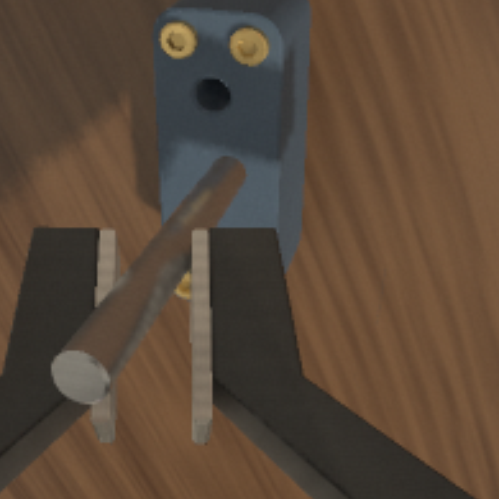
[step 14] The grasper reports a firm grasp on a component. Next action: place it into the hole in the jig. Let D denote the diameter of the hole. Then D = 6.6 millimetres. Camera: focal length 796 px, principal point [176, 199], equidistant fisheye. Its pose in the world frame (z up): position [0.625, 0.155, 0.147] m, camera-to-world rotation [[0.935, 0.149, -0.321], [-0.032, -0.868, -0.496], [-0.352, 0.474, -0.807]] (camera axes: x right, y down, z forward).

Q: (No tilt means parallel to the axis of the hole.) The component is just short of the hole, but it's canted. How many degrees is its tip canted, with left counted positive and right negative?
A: +4°

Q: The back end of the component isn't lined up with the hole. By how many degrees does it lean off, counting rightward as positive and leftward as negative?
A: +4°

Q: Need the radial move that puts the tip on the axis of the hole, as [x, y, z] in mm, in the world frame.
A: [-8.0, 6.3, 0.0]

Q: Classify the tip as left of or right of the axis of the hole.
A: Right

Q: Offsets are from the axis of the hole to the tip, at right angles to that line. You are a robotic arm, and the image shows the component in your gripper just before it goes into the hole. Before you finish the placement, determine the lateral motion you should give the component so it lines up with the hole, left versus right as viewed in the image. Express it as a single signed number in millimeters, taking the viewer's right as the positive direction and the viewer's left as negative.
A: -8.2 mm

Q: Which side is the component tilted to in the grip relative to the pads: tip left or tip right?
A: Right

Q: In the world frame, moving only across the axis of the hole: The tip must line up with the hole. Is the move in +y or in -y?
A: +y

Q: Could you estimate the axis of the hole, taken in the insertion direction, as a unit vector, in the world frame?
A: [0.00, 0.00, -1.00]

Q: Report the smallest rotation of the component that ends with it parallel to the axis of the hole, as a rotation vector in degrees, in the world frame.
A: [9, -4, 0]

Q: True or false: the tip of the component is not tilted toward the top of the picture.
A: True

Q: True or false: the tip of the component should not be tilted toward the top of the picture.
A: False

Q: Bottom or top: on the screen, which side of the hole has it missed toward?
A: bottom

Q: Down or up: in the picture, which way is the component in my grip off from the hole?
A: down

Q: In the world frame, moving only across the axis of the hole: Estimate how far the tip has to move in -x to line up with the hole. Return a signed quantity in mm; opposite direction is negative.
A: 8.0

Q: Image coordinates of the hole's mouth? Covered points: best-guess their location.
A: [211, 96]

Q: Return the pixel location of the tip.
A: [228, 173]

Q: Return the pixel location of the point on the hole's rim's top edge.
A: [211, 79]

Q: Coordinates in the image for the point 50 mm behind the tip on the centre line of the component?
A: [122, 320]

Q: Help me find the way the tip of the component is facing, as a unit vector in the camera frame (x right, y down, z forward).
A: [0.28, -0.34, 0.90]

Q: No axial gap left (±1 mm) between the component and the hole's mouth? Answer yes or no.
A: No

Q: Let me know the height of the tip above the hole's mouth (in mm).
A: 15.4 mm

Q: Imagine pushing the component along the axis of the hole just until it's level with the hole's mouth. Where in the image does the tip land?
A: [254, 134]

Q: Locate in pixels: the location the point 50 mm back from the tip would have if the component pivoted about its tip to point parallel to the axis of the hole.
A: [94, 372]

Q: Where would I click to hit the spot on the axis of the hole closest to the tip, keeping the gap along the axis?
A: [181, 131]
